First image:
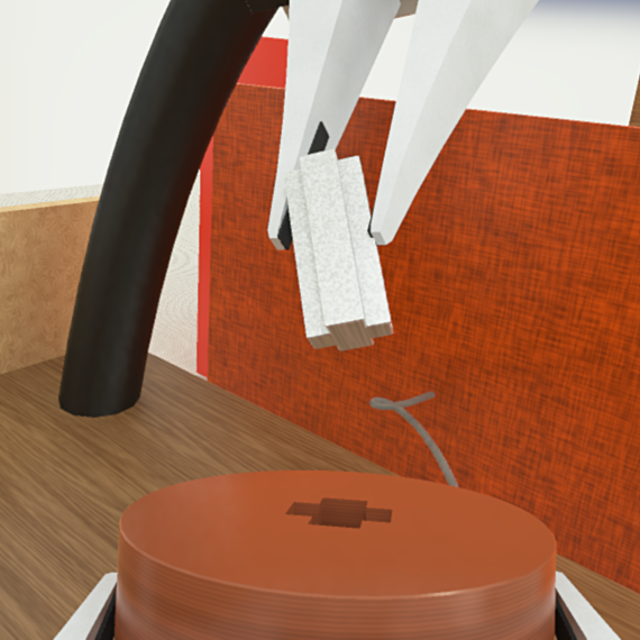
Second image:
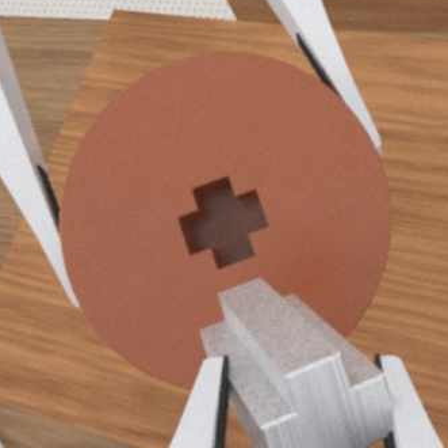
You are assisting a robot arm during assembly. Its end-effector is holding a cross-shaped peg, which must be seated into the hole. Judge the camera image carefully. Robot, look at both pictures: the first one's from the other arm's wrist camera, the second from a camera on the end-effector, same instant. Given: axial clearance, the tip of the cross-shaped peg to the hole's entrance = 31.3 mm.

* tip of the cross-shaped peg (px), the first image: [351, 336]
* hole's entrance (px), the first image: [339, 511]
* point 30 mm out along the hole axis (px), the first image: [345, 345]
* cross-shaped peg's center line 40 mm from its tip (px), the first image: [324, 178]
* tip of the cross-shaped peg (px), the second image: [252, 332]
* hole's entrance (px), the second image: [223, 221]
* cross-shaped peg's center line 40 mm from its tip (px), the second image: [328, 424]
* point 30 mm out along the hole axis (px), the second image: [207, 212]
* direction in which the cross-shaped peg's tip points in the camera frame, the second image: [-0.25, 0.04, 0.97]
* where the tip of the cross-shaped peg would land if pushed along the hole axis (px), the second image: [262, 322]
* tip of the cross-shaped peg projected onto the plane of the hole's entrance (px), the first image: [346, 483]
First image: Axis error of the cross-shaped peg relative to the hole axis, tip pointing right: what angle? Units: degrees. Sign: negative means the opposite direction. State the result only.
11
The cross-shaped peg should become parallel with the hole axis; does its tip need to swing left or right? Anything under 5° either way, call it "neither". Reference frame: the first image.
left
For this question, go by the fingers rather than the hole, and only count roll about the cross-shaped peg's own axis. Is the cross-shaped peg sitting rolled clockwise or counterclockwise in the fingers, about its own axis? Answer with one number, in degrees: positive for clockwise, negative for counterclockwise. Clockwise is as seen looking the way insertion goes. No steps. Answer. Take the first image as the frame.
-15
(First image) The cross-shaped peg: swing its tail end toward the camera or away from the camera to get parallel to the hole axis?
toward
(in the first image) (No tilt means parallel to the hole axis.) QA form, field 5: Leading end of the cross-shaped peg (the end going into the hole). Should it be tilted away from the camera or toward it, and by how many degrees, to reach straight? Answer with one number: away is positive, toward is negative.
20°
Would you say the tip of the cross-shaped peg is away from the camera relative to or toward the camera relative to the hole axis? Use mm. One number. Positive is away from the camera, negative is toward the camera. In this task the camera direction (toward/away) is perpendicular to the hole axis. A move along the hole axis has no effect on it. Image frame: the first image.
23
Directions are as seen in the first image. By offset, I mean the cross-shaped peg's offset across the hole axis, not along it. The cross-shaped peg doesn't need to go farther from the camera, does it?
No, it doesn't.
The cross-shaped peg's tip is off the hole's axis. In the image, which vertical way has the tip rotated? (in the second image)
Up
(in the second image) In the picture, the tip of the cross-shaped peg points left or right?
left
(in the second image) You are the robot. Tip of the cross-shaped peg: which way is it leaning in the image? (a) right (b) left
b
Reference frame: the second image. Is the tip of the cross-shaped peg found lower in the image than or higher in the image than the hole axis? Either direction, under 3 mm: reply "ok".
lower
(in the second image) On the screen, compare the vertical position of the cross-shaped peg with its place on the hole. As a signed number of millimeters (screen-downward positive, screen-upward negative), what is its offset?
+21 mm
